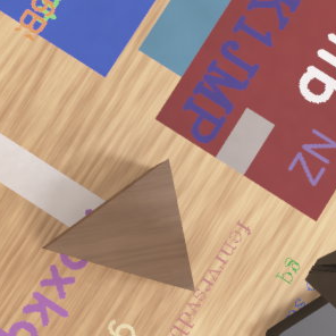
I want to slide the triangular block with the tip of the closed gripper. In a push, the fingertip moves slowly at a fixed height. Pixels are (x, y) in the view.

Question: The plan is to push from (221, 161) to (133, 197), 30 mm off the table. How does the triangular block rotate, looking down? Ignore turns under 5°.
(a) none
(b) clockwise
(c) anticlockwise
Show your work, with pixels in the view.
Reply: In the view, it goes mostly left.
The center of mass is at (129, 233).
The push's line passes above the center of mass.
Pushing left, above the center of mass, turns it counterclockwise.
Answer: c
